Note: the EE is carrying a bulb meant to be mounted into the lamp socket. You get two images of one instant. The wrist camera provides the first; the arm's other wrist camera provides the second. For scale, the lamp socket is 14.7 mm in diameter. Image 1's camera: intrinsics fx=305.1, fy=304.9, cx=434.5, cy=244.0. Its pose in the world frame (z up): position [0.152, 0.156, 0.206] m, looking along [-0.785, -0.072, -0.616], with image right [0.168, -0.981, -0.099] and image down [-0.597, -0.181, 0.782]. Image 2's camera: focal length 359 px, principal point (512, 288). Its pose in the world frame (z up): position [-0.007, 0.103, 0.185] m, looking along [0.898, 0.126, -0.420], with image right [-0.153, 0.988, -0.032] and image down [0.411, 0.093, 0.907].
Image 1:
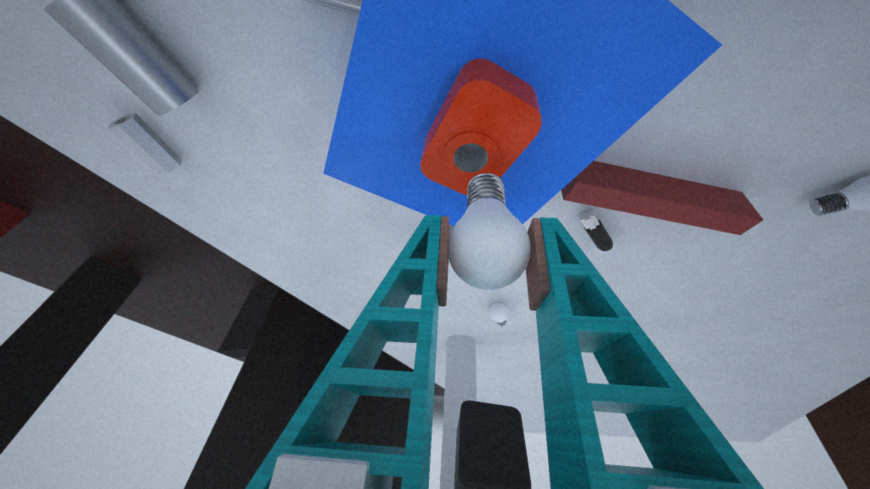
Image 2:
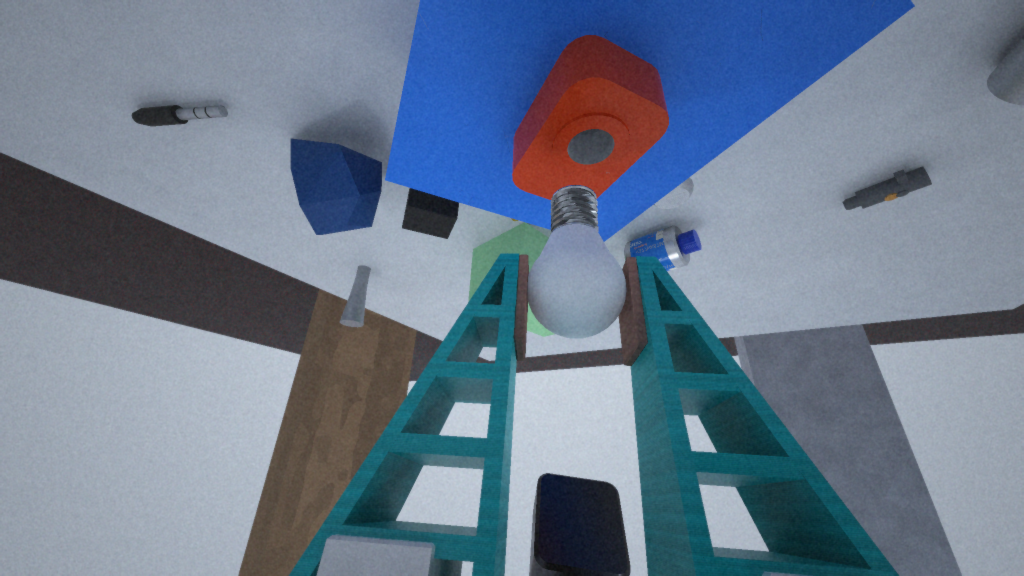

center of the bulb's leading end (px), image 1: (485, 186)
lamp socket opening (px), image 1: (470, 158)
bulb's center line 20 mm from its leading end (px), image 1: (487, 225)
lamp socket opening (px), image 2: (590, 147)
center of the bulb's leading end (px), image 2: (573, 198)
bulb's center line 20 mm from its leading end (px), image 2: (574, 256)
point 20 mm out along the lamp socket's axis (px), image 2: (594, 197)
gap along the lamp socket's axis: 19.2 mm
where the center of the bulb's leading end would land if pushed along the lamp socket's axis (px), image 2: (571, 151)
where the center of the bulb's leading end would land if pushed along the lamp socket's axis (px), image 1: (485, 156)
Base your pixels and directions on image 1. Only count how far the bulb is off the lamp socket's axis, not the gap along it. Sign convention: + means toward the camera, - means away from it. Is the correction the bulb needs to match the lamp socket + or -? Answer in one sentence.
The correction is -.
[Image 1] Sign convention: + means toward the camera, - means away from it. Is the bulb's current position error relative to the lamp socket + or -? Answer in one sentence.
The error is +.
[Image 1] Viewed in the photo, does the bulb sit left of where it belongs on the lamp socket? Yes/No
No
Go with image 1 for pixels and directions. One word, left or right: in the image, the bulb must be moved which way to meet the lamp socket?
left
